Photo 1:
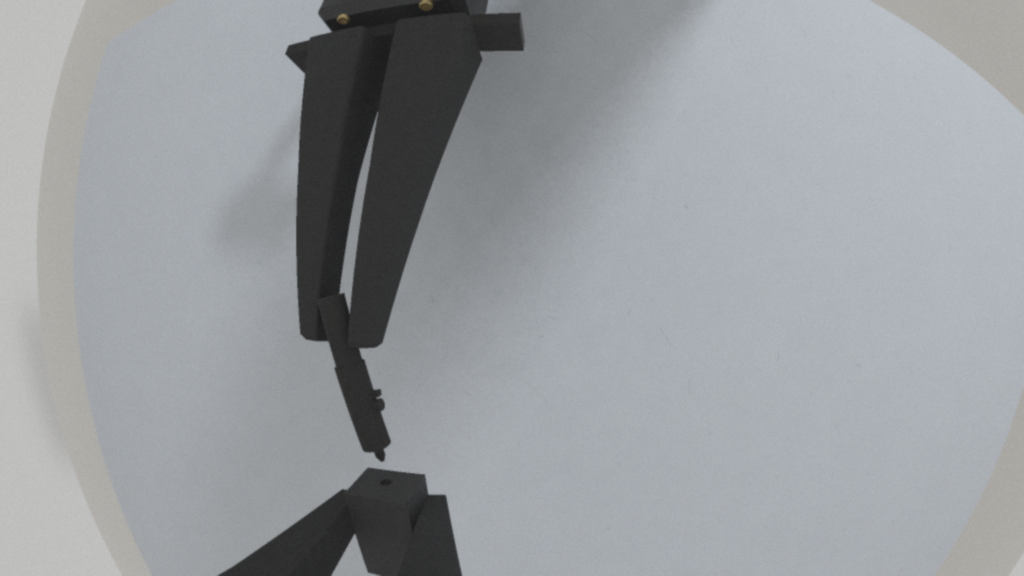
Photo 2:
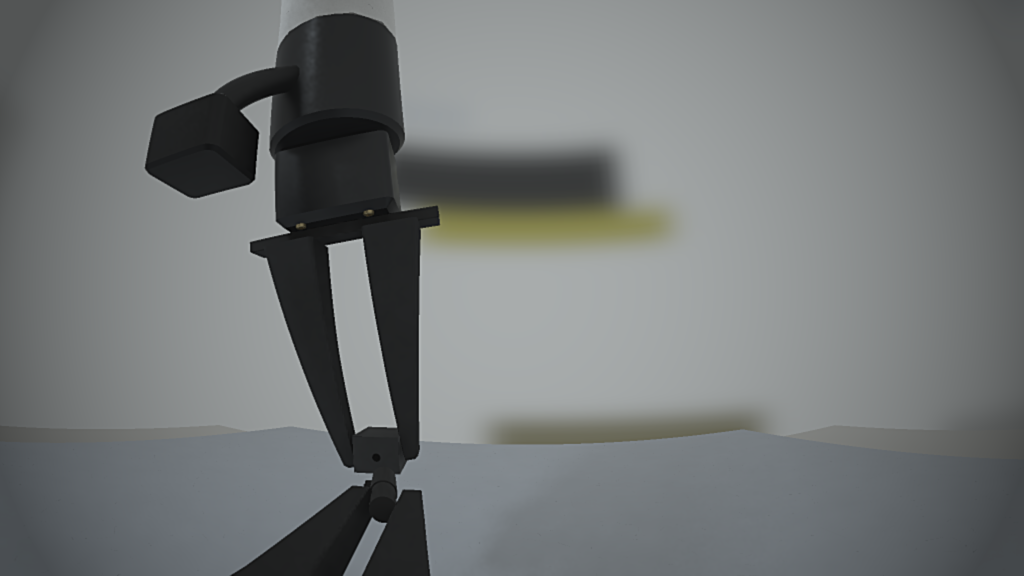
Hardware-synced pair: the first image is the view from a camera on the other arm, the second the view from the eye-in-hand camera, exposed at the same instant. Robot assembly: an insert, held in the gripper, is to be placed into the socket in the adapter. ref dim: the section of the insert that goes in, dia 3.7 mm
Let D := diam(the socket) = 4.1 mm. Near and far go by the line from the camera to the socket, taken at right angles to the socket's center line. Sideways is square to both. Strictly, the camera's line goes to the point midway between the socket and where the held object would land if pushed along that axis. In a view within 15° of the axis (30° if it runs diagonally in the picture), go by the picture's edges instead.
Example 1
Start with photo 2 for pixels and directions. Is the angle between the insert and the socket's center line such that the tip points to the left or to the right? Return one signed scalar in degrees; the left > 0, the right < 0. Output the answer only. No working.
9

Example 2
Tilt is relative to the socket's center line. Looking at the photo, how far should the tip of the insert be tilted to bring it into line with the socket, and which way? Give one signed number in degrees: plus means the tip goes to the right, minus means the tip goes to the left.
9°

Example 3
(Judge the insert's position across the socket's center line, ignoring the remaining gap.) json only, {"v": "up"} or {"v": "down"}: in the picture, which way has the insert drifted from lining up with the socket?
{"v": "down"}

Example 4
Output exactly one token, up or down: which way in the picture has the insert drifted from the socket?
down

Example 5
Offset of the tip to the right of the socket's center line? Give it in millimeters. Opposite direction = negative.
4.2

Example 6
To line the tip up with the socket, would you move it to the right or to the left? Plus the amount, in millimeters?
4.2 mm left

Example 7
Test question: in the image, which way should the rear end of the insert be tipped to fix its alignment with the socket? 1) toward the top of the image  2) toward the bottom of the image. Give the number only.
2

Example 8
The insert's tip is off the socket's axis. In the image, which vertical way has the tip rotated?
Down

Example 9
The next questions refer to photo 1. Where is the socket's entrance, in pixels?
[385, 482]

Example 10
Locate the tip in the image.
[382, 460]

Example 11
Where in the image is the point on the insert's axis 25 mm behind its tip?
[359, 395]

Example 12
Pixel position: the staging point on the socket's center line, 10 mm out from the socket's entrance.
[380, 456]

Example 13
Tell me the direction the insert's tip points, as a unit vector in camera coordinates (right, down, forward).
[0.21, 0.97, 0.12]

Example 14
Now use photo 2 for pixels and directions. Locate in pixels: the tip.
[384, 475]

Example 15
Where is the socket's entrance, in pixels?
[376, 457]

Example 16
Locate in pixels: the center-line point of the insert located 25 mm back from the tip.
[383, 487]

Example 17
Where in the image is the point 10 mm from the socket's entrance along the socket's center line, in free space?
[372, 461]

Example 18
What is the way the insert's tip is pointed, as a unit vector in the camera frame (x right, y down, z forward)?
[-0.30, 0.27, 0.92]

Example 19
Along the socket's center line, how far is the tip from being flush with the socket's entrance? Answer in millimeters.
3.7 mm

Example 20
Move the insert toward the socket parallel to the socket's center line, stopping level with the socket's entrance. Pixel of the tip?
[385, 473]

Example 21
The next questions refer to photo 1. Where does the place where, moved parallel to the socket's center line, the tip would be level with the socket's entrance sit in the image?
[384, 469]

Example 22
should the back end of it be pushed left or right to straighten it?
right
